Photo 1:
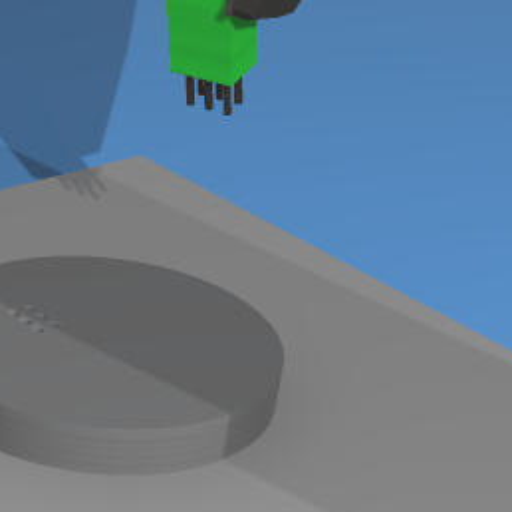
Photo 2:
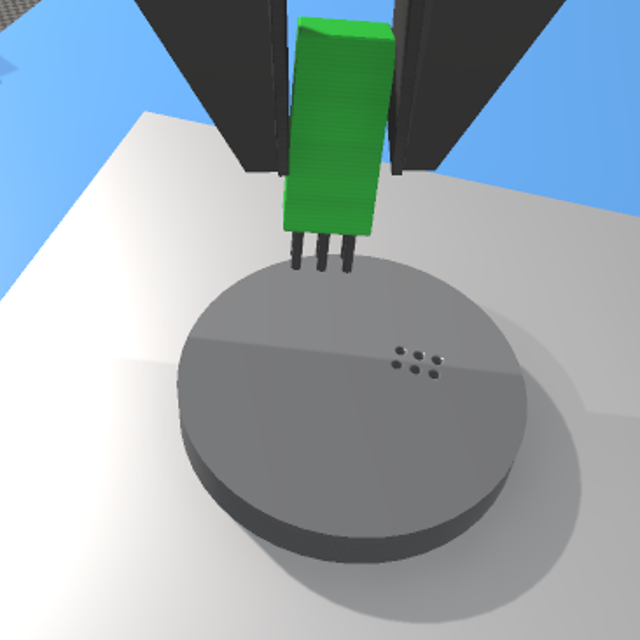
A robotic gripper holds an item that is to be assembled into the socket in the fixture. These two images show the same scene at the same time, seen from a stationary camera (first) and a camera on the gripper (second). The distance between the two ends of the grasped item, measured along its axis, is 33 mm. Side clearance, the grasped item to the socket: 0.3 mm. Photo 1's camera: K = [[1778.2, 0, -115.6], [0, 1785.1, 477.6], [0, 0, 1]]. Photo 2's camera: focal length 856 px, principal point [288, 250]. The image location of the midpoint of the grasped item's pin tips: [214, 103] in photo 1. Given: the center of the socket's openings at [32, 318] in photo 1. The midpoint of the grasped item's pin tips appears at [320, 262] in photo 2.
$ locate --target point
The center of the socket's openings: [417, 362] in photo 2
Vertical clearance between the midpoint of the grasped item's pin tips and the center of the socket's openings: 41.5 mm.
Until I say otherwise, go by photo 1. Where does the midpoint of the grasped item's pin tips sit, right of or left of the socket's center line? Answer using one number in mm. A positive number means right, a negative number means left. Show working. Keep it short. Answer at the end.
Tip at [214, 103], socket at [32, 318]
Gap along the axis ≈ 41.5 mm
Pushed straight in, it lands at [182, 325]
Its miss has a component of 149.0 px right
Scale that way ≈ 5.64 px/mm
Offset = 149.0 / 5.64 = 26.4 mm
Answer: +26.4

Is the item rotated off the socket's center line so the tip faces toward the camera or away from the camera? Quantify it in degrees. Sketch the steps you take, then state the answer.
Tip at [214, 103]
10 mm back along its center line: [212, 49]
If it were straight, that would be at [223, 44]
The difference has a component of 4.0 px toward the camera
At about 2.02 px/mm, that's 4.0 / 2.02 = 2.0 mm
Its tail end leans asin(2.0 / 10) = 12° that way, so its tip points away from the camera
Answer: 12° away

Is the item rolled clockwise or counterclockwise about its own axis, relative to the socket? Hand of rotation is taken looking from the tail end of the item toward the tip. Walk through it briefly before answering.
Across its tip, its midline runs from [193, 97] to [235, 108]
Matched to the socket, that would run from [198, 94] to [231, 111]
So it's rolled about 17° counterclockwise
Answer: Counterclockwise

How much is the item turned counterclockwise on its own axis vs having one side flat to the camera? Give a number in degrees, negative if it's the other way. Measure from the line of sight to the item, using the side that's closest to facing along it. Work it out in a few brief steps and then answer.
Across its tip, its midline runs from [193, 97] to [235, 108]
Square to the camera, that would run from [190, 104] to [239, 101]
So it's rolled about 32° clockwise
Answer: -32

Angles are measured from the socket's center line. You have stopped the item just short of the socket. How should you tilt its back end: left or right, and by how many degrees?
Right, 9°
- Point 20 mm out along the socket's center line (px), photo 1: [42, 215]
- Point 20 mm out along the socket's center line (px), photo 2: [433, 288]
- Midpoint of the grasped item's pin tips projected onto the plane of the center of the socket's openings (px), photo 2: [305, 434]
